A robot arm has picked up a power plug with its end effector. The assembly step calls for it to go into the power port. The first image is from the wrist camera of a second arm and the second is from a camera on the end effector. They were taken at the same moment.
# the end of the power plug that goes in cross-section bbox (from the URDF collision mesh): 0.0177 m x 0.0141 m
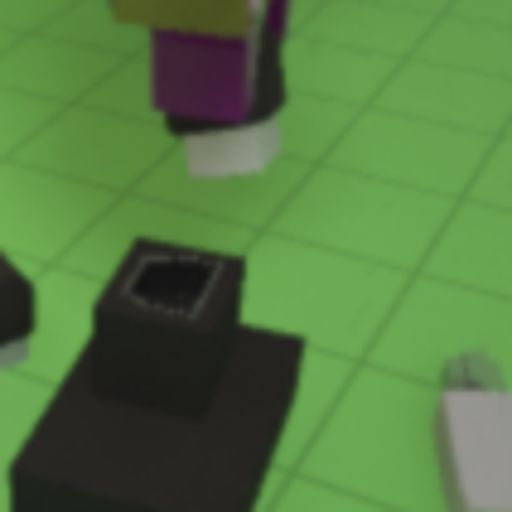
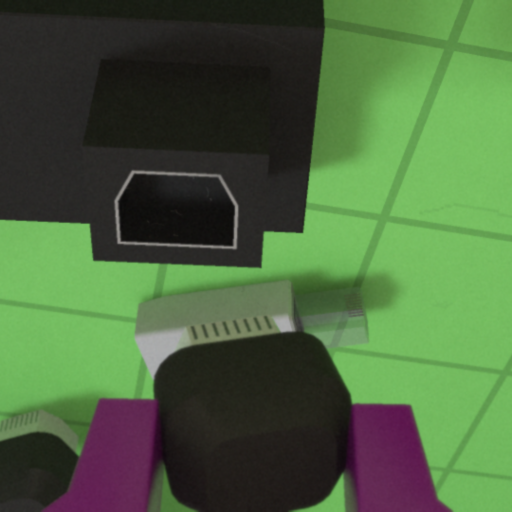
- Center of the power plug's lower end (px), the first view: (234, 165)
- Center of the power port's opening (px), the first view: (171, 282)
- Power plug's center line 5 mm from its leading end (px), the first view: (231, 139)
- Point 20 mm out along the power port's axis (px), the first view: (176, 193)
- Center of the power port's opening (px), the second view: (176, 210)
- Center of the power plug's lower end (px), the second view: (229, 360)
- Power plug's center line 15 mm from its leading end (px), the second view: (252, 422)
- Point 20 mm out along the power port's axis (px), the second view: (166, 305)
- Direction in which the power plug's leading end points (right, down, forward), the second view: [-0.23, -0.46, 0.85]
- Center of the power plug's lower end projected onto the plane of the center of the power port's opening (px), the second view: (234, 251)
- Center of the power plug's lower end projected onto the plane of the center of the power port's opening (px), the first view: (224, 265)
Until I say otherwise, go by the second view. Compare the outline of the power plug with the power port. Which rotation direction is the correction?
Clockwise
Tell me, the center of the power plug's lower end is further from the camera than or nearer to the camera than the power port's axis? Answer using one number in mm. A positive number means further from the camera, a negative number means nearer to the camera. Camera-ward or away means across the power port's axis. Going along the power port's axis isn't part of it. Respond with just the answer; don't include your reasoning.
8.1
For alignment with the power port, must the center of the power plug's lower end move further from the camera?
No
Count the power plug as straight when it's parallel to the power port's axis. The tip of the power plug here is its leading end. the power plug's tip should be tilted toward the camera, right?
yes
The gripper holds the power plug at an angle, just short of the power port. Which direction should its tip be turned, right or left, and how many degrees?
Right, 13 degrees
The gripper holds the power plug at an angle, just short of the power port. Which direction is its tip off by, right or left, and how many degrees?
Left, 13 degrees
